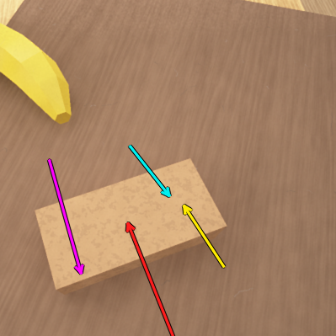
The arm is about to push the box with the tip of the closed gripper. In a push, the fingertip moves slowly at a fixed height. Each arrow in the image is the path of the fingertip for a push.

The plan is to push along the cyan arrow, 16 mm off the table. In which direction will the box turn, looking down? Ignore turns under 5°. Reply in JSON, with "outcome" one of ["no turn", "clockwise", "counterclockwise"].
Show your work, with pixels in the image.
The push goes from (130, 146) to (169, 195).
In the image, it goes mostly down.
The center of mass is at (128, 224).
The push's line passes right of the center of mass.
Pushing down, right of the center of mass, turns it clockwise.
Answer: {"outcome": "clockwise"}
